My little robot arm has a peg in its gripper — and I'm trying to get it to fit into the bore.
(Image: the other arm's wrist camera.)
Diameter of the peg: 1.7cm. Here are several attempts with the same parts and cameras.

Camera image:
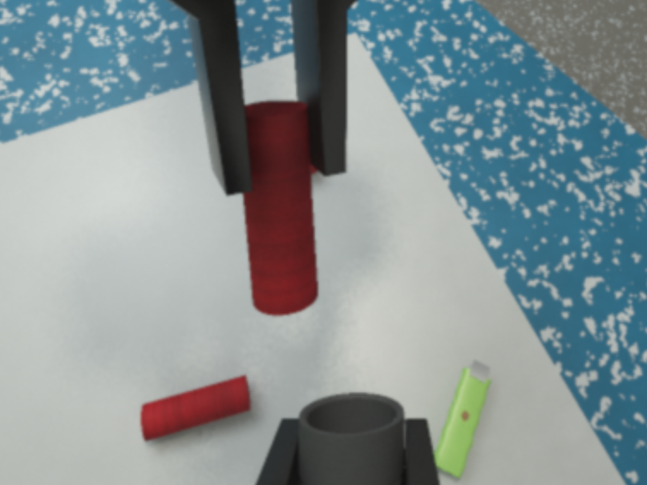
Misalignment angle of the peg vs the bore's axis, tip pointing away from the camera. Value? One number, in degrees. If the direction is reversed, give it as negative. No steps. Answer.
21

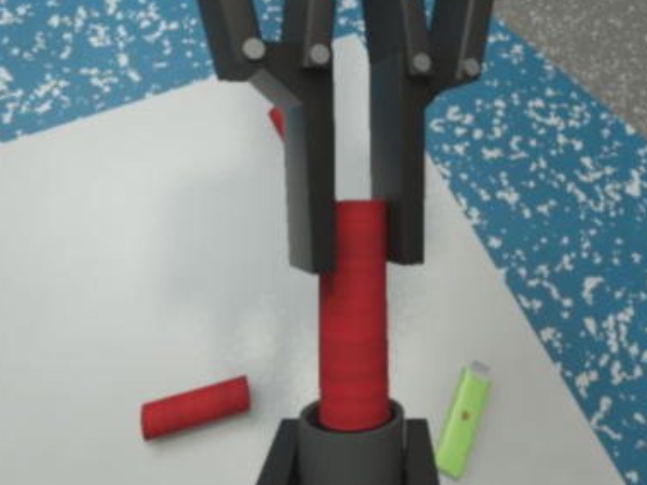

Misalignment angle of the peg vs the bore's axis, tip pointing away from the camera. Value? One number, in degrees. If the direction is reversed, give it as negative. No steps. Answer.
0
